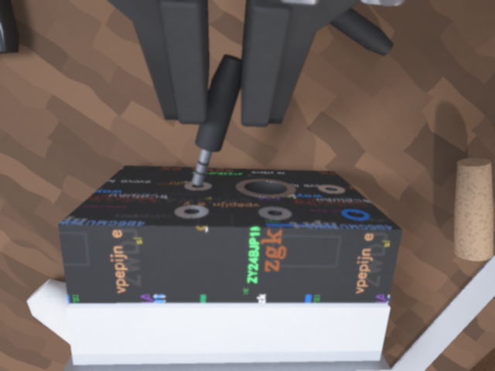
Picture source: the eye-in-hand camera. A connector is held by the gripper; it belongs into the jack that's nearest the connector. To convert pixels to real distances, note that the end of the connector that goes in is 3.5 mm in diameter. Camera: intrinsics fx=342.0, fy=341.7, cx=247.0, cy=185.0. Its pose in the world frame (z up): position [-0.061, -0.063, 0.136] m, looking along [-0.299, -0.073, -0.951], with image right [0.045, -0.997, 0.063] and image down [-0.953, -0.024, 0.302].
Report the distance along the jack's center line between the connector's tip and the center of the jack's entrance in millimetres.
2 mm
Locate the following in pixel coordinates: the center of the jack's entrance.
(198, 186)
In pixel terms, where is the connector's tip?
(197, 183)
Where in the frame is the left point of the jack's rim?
(191, 186)
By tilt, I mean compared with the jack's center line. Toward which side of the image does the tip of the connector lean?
Left
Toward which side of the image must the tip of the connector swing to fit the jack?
Right
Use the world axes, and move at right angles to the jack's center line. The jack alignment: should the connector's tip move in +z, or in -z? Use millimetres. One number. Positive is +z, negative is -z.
-3
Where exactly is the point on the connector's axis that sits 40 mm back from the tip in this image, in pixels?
(233, 58)
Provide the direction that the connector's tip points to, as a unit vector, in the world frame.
[-0.94, 0.25, -0.25]
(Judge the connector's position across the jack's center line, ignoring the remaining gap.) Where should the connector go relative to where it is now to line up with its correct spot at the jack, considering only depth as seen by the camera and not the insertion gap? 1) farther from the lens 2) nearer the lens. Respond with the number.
1
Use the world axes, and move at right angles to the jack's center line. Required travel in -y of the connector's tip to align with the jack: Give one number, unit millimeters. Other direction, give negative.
0
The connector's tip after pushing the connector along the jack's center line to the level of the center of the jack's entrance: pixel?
(197, 189)
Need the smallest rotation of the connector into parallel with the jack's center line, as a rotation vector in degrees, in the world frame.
[0, 14, 15]
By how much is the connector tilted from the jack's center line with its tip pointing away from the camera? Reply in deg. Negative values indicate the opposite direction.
15.8
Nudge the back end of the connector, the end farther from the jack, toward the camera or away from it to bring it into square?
Away from it
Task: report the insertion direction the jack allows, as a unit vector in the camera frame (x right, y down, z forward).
[-0.04, 0.95, 0.30]
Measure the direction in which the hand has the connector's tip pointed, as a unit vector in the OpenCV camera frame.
[-0.31, 0.81, 0.50]
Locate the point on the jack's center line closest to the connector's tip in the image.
(198, 180)
